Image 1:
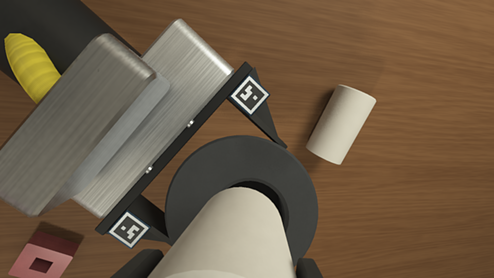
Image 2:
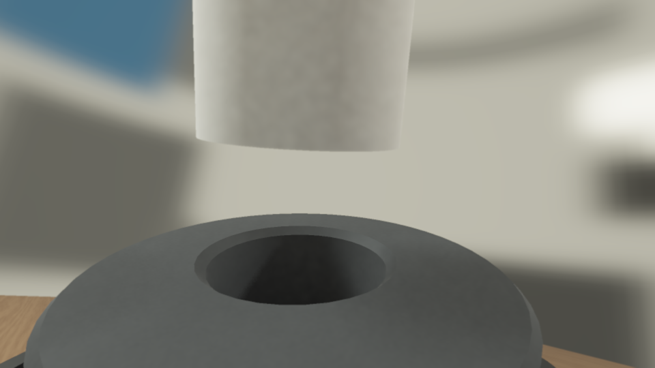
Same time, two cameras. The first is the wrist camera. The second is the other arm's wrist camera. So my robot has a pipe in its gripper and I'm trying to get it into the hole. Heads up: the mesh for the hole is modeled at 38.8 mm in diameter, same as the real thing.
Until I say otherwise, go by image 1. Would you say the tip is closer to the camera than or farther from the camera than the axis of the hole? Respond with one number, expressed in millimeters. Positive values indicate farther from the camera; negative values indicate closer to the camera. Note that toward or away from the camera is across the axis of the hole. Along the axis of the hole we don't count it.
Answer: -3.0
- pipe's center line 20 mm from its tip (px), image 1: (235, 251)
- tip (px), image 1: (239, 229)
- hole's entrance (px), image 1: (249, 217)
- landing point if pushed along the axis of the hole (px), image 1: (240, 211)
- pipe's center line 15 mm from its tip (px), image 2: (304, 57)
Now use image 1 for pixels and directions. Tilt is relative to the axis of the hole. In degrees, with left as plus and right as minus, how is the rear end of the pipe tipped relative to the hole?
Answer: +3°
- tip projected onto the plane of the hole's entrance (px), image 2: (299, 263)
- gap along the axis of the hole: 25.2 mm
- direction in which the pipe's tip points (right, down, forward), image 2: [-0.06, 0.98, 0.21]
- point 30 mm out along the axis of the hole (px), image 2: (299, 115)
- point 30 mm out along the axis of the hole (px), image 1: (250, 241)
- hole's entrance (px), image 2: (298, 253)
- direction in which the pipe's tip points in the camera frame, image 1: [0.05, -0.01, 1.00]
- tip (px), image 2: (300, 139)
